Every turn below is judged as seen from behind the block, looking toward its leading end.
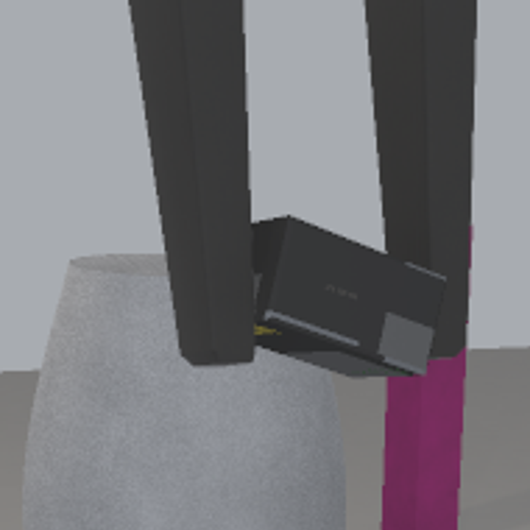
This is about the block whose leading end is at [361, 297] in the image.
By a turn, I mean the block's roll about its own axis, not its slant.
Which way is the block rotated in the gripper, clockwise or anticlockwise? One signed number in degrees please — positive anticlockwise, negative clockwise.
17
